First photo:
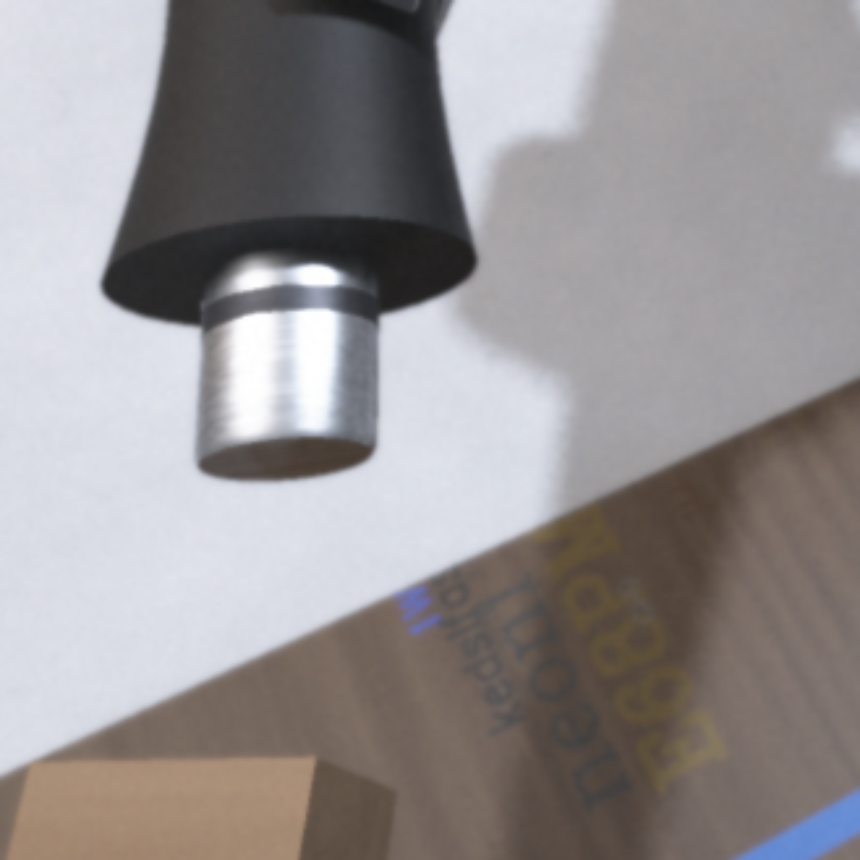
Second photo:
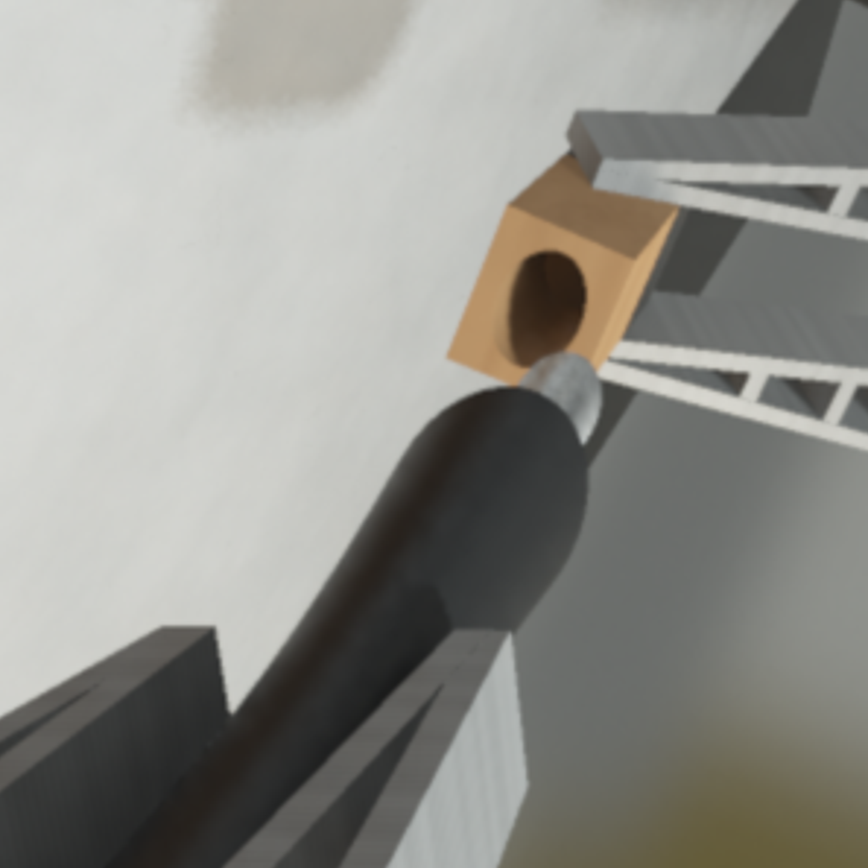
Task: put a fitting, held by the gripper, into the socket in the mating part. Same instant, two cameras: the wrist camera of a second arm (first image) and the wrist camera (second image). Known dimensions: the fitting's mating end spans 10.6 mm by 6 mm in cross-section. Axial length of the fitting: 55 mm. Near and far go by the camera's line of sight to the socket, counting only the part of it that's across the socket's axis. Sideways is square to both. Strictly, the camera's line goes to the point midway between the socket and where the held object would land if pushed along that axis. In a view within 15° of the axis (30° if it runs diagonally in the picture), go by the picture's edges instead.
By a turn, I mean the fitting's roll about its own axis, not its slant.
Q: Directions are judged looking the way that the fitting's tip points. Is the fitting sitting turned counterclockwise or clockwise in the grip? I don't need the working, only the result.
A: Clockwise
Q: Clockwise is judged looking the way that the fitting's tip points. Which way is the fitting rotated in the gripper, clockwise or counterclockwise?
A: Clockwise
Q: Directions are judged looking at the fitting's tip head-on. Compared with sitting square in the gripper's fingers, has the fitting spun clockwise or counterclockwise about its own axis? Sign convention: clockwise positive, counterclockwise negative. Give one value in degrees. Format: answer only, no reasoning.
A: -29
